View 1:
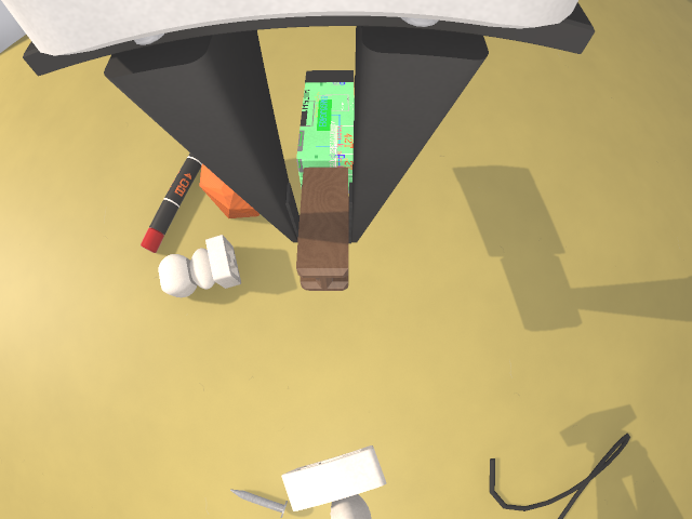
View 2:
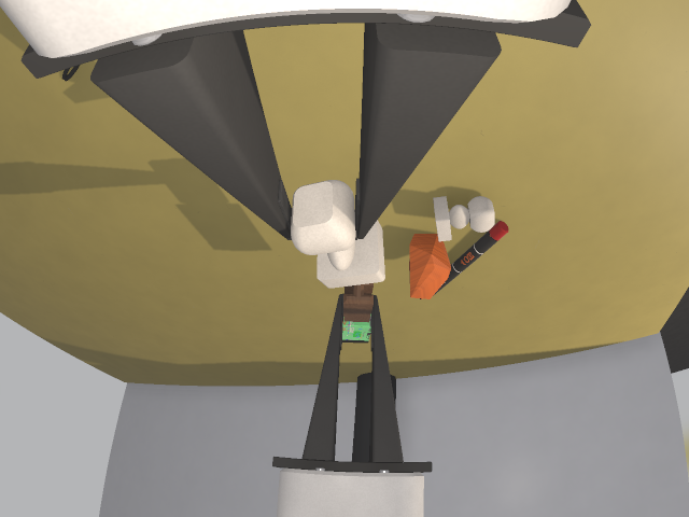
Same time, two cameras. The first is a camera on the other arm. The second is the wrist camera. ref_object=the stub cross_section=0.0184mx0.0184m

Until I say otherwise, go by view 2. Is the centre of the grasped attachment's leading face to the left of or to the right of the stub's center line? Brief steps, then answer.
Leading end at (354, 257), stub at (358, 288)
Gap along the axis ≈ 62.2 mm
Pushed straight on, it lands at (352, 298)
Its miss has a component of 5.5 px left
Scale that way ≈ 1.64 px/mm
Offset = 5.5 / 1.64 = 3.4 mm
Answer: left
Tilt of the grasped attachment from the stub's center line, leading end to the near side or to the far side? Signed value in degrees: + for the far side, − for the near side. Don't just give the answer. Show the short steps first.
Leading end at (354, 257)
30 mm back along its center line: (331, 227)
If it were straight, that would be at (356, 225)
The difference has a component of 2.1 px to the near side
At about 2.29 px/mm, that's 2.1 / 2.29 = 0.9 mm
Its rear end leans asin(0.9 / 30) = 2° that way, so its leading end points to the far side
Answer: +2
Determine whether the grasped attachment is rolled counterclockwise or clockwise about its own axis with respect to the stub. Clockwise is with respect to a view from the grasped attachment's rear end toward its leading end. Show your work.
Across its leading end, its midline runs from (326, 261) to (384, 252)
Matched to the stub, that would run from (326, 259) to (384, 254)
So it's rolled about 3° counterclockwise
Answer: counterclockwise
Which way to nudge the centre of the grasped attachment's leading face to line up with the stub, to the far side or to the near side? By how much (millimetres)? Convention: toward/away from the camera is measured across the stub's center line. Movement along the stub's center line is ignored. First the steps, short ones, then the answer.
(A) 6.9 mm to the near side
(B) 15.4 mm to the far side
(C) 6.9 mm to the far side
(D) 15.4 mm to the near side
View 2: leading end at (354, 257), stub at (358, 288)
View 1: leading end at (330, 459), stub at (323, 283)
Let g be the gap along the axis, d the offset away from view 2's camera, and s the offset to the right in view 2
s ≈ -3.4 mm
In view 2 it looks 14.1 mm out along the axis: 0.33 g + 0.94 d + 0.02 s = 14.1
In view 1 it looks 54.8 mm out along the axis: 0.92 g + 0.39 d + 0.01 s = 54.8
Solving: g = 62.5 mm, d = -6.9 mm
Answer: C
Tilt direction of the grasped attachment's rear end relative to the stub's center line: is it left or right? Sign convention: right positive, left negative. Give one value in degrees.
-18
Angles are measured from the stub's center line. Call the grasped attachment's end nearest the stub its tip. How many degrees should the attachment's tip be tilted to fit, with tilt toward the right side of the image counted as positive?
-18°
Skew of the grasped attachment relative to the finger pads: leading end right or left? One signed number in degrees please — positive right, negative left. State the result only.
+18
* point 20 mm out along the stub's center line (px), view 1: (322, 336)
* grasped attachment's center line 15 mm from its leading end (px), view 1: (346, 503)
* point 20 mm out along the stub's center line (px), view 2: (359, 277)
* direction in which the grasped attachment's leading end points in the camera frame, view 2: [0.32, 0.37, 0.87]
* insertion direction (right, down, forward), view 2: [0.01, 0.40, 0.92]
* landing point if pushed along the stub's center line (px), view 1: (332, 276)
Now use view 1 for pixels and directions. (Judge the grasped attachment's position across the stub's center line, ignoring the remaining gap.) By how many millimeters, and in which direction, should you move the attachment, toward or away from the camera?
6.6 mm away from the camera
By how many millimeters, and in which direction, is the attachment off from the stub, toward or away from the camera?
6.6 mm toward the camera
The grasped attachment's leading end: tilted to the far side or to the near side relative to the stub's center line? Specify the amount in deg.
2° to the far side
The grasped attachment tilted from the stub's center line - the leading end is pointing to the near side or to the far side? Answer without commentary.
far side
